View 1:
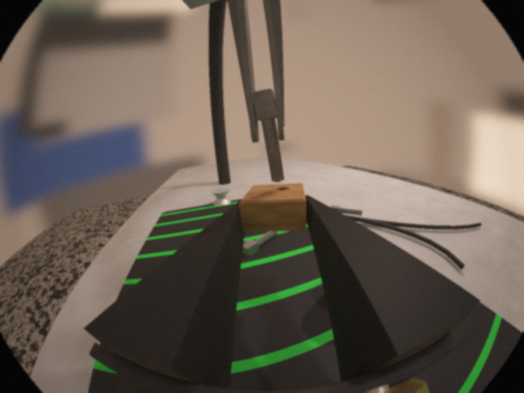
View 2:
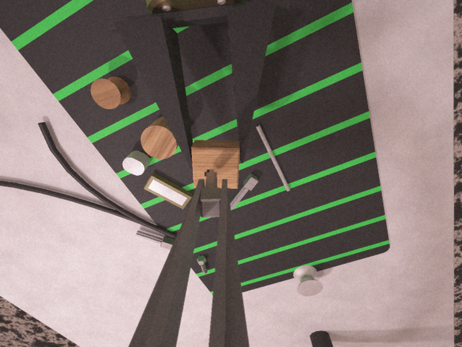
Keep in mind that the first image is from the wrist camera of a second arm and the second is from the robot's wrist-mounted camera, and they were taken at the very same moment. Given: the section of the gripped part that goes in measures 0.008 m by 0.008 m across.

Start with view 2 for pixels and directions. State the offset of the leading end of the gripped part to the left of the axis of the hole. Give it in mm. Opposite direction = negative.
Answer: -1.8
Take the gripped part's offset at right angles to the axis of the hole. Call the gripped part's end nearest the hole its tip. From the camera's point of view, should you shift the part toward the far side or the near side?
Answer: The far side
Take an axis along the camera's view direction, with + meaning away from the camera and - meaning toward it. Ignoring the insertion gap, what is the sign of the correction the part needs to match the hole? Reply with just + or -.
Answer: +
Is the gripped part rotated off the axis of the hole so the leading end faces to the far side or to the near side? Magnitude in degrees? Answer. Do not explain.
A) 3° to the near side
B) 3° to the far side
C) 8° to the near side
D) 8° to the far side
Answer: D
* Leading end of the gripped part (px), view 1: (278, 179)
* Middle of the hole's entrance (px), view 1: (282, 188)
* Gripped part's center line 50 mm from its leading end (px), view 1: (264, 99)
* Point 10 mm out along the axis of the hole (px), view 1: (282, 173)
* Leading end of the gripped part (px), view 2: (211, 174)
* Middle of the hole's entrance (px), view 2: (209, 174)
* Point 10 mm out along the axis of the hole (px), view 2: (208, 180)
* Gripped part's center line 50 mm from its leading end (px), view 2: (211, 204)
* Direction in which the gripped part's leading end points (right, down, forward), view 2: [-0.07, -0.34, 0.94]
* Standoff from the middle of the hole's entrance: 6.8 mm
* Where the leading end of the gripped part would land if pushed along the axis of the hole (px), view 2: (212, 170)
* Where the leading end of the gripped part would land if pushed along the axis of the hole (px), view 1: (278, 190)
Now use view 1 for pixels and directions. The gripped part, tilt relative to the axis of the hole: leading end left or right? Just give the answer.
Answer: Right
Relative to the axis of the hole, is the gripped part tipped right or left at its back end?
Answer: Left
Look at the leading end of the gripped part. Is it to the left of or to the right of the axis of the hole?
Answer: Left
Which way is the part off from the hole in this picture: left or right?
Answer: left
